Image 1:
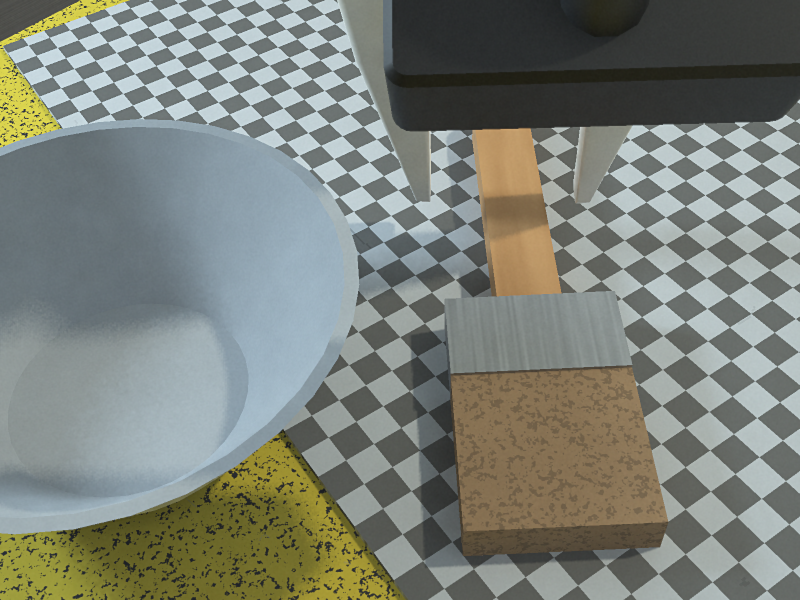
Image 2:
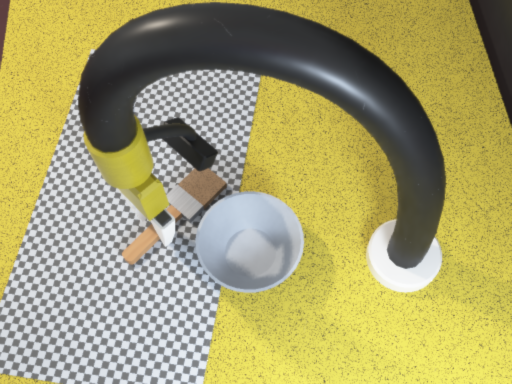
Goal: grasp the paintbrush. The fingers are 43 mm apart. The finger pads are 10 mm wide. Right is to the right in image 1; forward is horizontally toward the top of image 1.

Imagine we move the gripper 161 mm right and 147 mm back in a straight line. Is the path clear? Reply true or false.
true
